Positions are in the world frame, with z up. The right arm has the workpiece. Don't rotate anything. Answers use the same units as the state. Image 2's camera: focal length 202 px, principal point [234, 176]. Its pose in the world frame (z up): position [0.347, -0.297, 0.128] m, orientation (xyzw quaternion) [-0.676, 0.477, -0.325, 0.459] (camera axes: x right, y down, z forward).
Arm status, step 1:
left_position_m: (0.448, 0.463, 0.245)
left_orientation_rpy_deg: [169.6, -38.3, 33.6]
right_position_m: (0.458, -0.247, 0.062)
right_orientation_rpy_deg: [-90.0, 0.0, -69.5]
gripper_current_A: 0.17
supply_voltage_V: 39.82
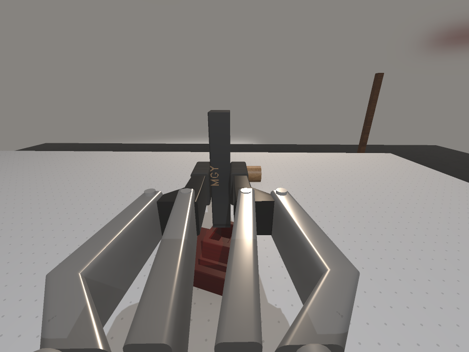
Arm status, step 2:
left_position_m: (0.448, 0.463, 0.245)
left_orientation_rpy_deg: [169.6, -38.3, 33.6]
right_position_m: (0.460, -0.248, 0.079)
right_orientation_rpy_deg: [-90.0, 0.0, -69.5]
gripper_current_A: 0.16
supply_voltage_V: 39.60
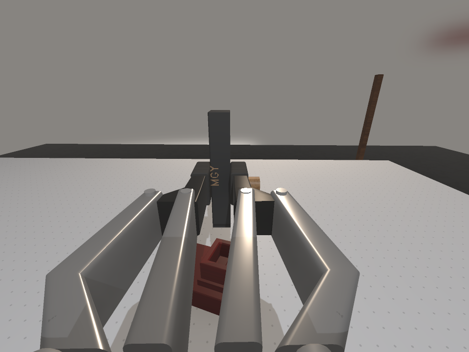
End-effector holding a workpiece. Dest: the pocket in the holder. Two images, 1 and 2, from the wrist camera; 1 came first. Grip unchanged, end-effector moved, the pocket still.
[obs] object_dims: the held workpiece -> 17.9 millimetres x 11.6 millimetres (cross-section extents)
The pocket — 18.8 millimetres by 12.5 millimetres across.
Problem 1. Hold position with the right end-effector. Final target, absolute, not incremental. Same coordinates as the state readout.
(0.460, -0.248, 0.079)
